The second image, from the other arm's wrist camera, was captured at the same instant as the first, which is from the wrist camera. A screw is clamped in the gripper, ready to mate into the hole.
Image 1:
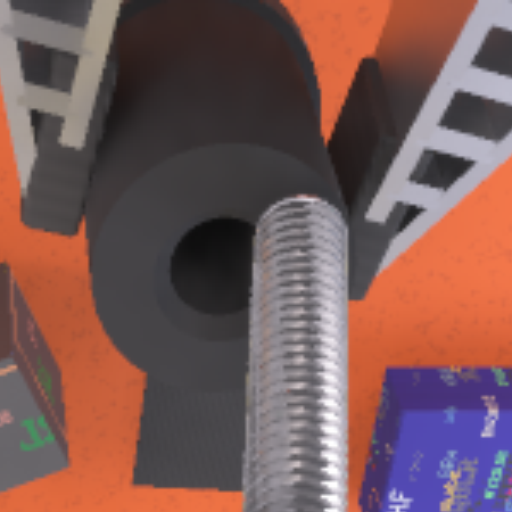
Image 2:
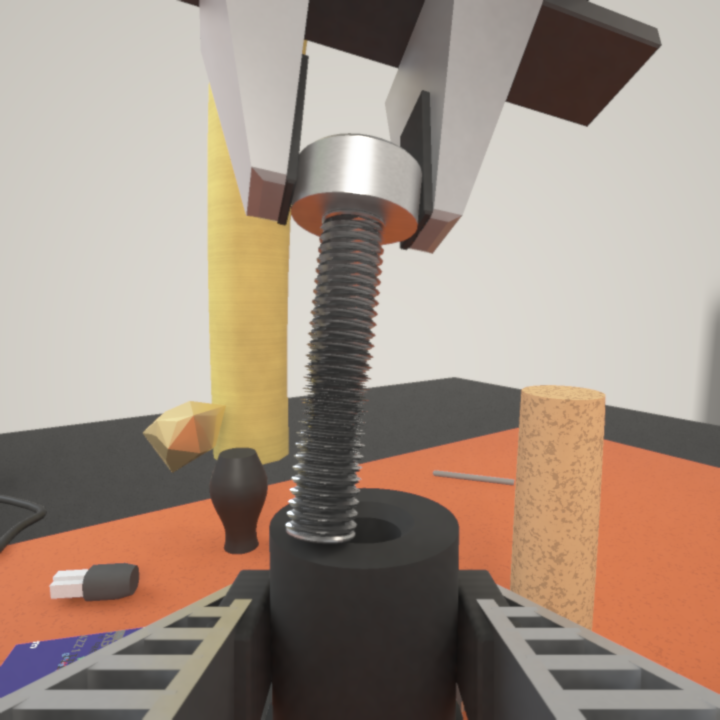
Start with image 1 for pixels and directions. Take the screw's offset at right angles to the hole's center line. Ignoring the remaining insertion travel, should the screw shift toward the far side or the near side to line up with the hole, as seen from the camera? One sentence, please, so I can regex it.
It should shift toward the far side.

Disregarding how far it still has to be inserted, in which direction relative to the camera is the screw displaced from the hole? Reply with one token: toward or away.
toward

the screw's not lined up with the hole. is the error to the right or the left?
to the right

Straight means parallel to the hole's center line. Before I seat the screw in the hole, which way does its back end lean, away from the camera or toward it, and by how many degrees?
Away from the camera, by 7.0 degrees.

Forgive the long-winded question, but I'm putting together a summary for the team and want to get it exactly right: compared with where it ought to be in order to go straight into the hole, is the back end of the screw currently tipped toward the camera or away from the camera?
Away

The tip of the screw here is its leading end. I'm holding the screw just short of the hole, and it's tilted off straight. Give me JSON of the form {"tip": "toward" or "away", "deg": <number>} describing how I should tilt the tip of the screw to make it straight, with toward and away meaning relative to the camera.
{"tip": "away", "deg": 7.0}

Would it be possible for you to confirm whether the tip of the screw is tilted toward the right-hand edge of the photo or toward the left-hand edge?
It is tilted toward the right-hand edge.

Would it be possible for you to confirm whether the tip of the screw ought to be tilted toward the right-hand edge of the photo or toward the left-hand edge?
It ought to be tilted toward the left-hand edge.
